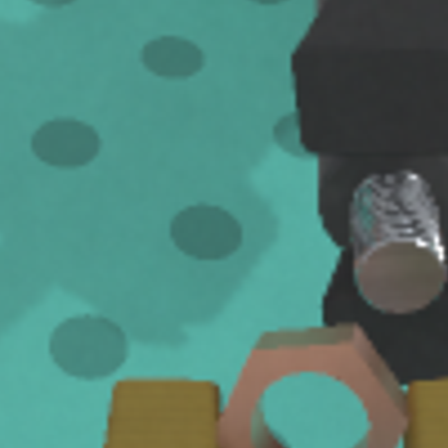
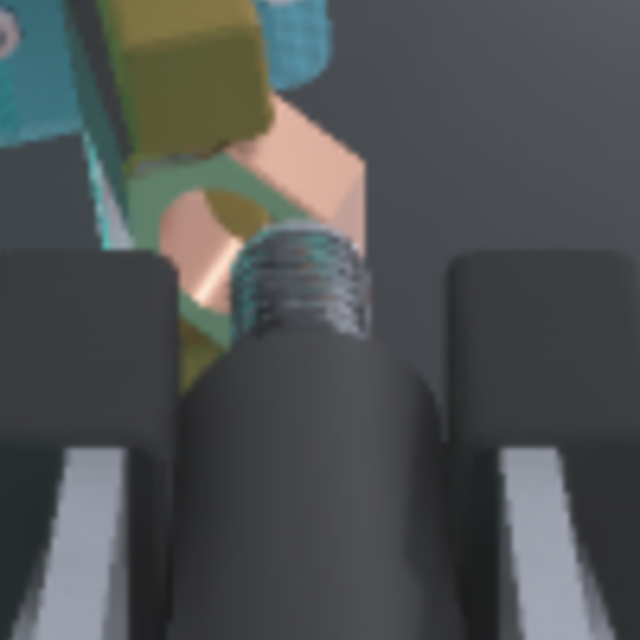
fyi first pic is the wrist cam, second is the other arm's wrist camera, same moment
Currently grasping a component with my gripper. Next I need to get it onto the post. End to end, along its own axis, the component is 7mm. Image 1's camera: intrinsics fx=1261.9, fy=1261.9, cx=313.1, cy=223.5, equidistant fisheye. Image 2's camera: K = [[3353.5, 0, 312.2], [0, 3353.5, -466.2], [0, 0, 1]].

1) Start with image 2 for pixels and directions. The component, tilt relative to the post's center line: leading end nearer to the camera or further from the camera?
Nearer
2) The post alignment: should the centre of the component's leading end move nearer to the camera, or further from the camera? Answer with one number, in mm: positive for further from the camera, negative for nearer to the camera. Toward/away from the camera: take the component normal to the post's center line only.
-7.5
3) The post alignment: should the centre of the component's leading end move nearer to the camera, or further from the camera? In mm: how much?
Nearer, 7.5 mm
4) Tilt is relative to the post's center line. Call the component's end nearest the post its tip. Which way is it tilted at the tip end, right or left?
left
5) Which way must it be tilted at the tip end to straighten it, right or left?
right
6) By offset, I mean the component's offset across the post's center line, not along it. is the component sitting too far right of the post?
no
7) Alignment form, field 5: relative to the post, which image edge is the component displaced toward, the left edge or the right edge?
Left edge
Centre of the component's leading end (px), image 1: (318, 405)
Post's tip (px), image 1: (401, 277)
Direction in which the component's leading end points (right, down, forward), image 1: [0.10, -0.13, 0.99]
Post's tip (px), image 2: (297, 273)
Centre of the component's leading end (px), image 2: (226, 252)
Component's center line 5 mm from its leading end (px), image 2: (256, 208)
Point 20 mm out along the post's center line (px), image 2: (286, 66)
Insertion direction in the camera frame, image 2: [0.04, 0.44, -0.90]
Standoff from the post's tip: 11.6 mm
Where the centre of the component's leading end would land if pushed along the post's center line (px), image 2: (230, 381)
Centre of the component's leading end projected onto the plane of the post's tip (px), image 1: (317, 323)
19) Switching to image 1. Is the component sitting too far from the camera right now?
Yes
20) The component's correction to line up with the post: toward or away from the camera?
Toward
